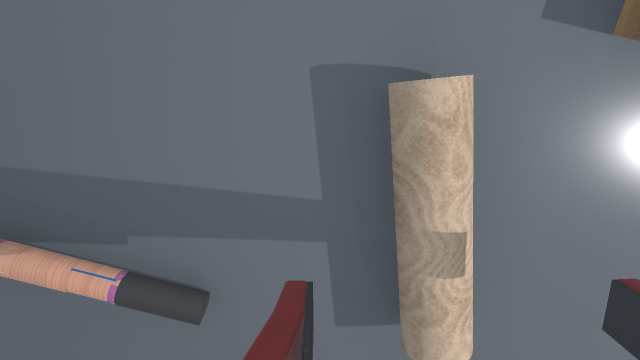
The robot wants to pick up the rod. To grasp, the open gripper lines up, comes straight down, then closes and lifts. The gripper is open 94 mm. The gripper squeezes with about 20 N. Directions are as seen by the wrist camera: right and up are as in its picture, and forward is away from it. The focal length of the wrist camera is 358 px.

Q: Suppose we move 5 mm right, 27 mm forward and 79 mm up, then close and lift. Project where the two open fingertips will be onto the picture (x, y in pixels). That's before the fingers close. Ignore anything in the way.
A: (327, 85) and (564, 82)

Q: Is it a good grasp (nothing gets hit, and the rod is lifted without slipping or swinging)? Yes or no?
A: Yes

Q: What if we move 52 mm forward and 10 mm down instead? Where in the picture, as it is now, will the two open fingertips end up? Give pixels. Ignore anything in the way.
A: (315, 288) and (516, 287)

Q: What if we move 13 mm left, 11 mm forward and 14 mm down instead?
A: (278, 335) and (545, 334)

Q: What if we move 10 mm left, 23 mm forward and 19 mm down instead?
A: (290, 332) and (533, 331)

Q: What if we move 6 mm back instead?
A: (313, 313) and (621, 311)

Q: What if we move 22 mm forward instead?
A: (314, 286) and (560, 284)

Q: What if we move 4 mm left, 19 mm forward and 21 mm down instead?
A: (302, 343) and (553, 342)
